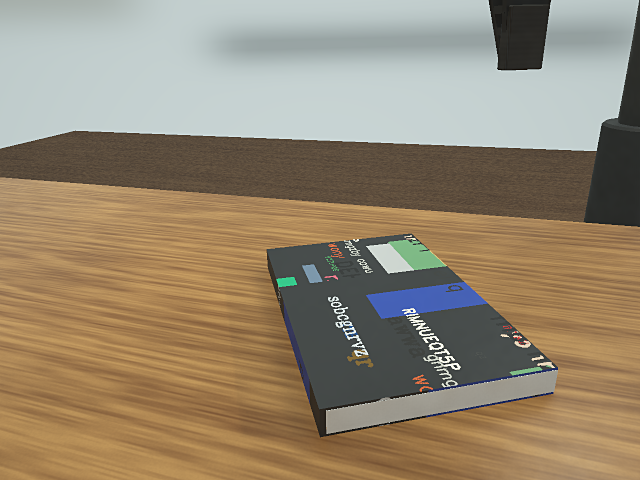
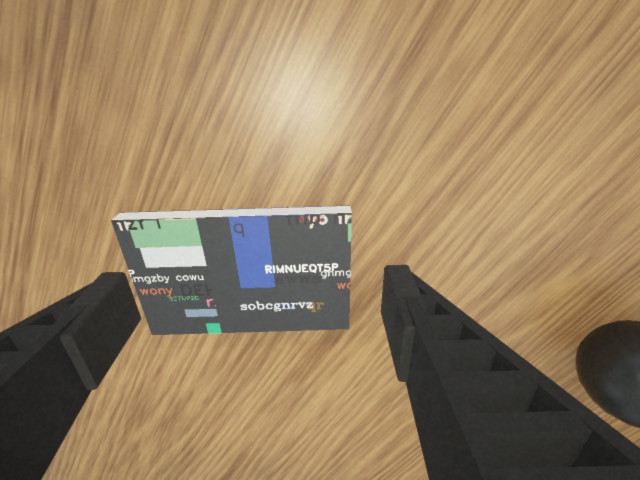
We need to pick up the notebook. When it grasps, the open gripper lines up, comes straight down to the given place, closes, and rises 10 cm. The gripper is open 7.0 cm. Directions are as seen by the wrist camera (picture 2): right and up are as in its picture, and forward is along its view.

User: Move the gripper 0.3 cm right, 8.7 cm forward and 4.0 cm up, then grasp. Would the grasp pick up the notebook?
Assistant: No
